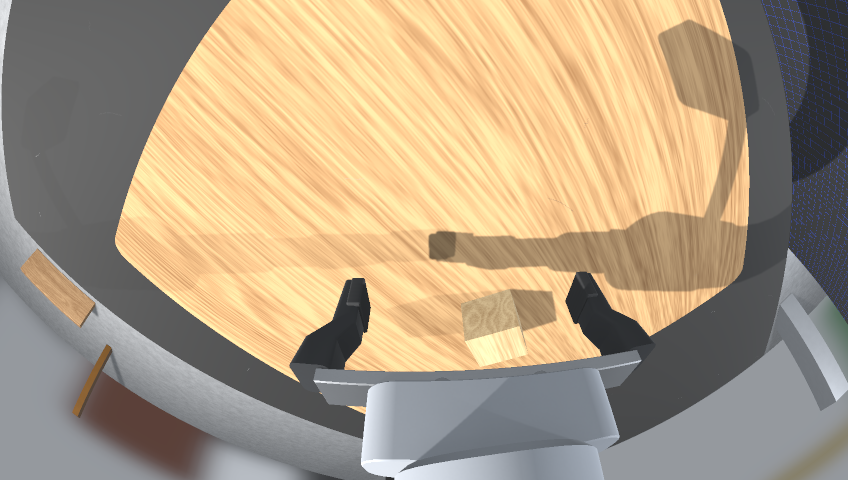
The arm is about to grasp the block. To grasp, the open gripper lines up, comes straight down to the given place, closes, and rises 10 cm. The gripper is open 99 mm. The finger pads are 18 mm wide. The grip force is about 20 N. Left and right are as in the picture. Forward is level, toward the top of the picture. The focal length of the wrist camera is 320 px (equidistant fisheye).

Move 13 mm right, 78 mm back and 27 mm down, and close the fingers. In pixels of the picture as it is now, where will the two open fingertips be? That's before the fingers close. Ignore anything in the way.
(405, 340) and (541, 333)

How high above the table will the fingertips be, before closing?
13 mm

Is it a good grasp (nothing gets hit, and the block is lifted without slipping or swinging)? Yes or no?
Yes
